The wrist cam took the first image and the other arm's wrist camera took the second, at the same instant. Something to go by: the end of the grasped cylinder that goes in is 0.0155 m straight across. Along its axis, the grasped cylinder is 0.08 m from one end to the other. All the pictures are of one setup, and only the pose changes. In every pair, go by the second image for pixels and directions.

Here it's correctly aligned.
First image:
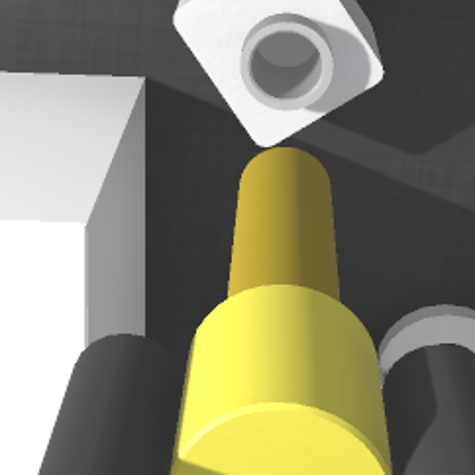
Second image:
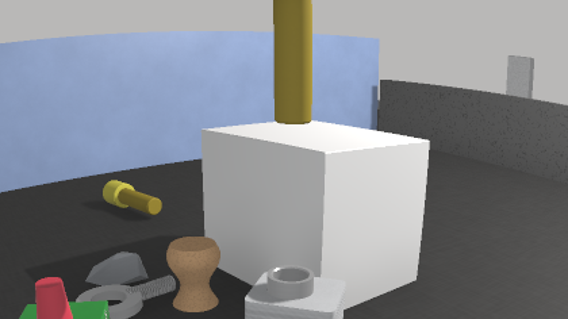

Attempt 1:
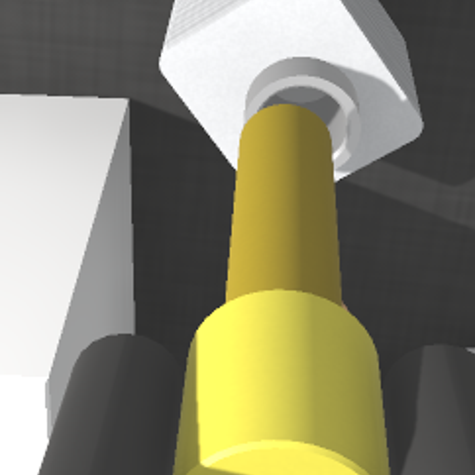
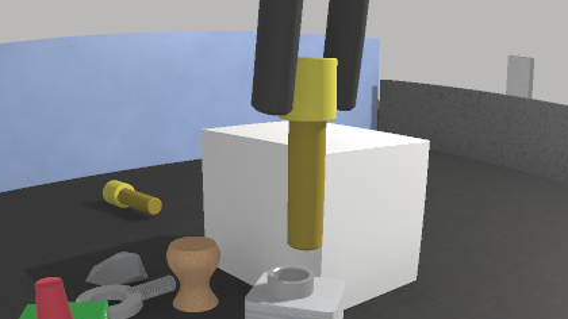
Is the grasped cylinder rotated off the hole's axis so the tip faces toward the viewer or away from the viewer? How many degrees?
0°
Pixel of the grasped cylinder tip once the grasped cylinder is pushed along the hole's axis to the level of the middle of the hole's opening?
(303, 275)

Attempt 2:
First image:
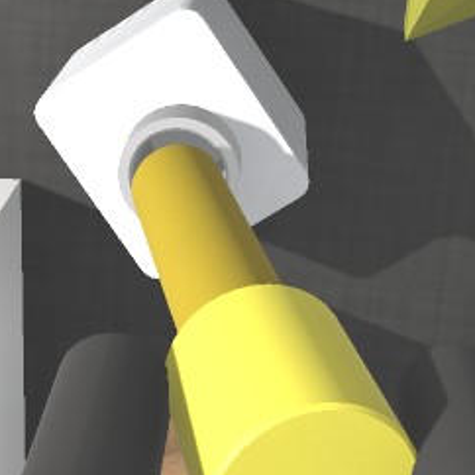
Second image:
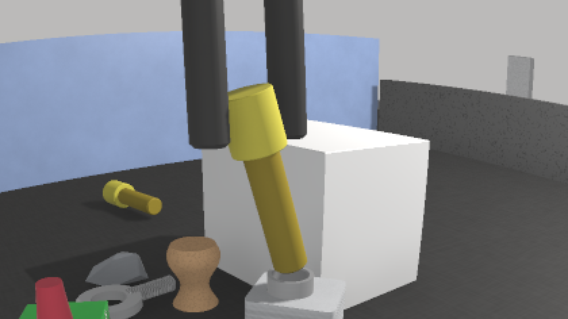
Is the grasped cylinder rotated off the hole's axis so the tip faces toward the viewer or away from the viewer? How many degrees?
away, 8°
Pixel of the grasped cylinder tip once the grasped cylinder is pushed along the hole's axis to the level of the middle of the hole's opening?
(290, 273)

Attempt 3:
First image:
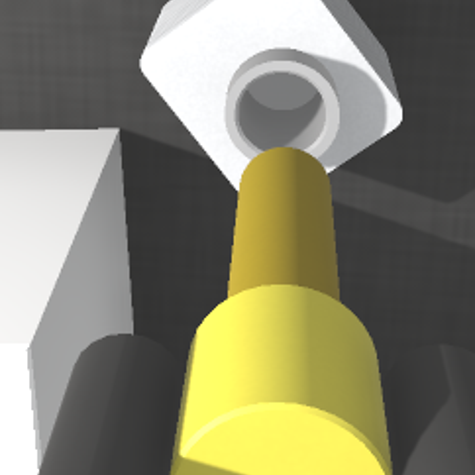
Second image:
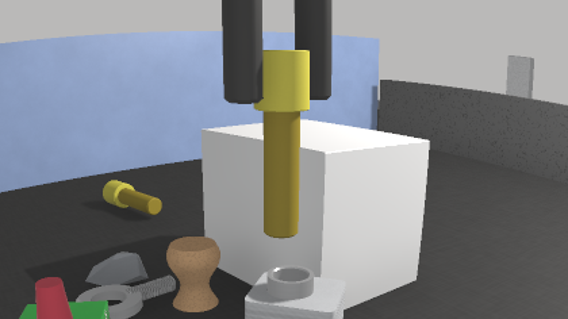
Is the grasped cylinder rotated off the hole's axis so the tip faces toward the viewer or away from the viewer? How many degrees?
0°
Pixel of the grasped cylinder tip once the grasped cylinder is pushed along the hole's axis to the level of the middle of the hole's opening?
(280, 269)

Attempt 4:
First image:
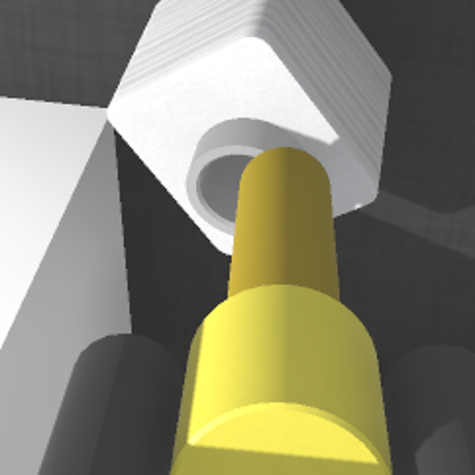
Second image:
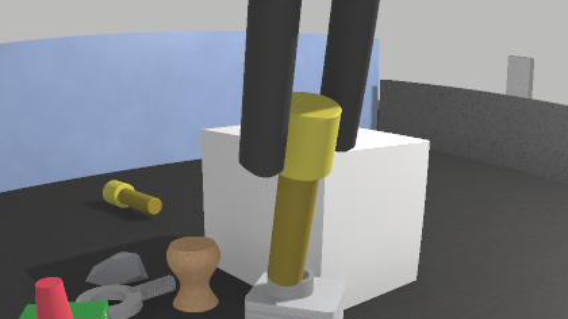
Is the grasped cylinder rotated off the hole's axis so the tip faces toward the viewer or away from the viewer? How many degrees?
away, 18°
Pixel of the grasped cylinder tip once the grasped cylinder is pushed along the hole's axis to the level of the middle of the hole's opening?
(284, 281)
